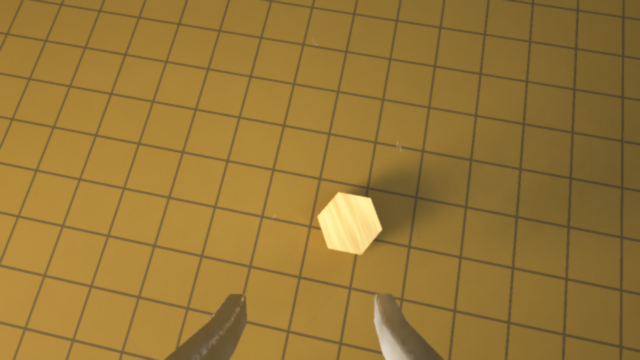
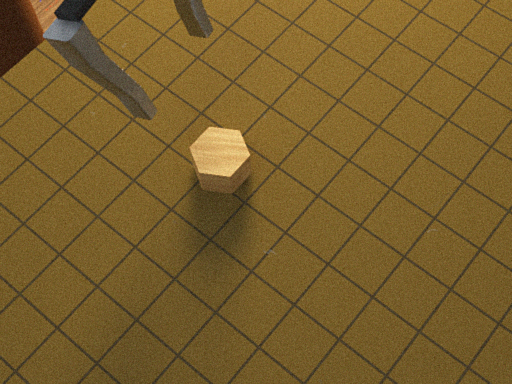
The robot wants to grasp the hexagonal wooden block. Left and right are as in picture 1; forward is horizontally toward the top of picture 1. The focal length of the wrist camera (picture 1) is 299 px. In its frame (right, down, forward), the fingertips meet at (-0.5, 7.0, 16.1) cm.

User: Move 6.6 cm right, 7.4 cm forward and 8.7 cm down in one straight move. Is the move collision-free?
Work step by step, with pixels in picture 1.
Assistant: Path of the gripper's tip: (310, 309) to (392, 196)
Height above the table: 6.4 cm to -2.3 cm
After 7.7 cm, a finger hits the hexagonal wooden block at (319, 221).
Answer: No

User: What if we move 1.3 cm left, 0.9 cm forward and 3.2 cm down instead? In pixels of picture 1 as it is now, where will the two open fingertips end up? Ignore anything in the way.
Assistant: (240, 283) and (345, 282)

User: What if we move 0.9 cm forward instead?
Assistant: (247, 292) and (373, 291)

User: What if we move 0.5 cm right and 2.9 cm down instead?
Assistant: (266, 299) and (375, 298)

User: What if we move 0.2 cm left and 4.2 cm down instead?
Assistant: (260, 295) and (362, 295)

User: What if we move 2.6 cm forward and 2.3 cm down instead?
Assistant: (258, 257) and (367, 256)

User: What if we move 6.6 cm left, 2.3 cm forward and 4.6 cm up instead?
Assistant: (59, 274) and (225, 273)
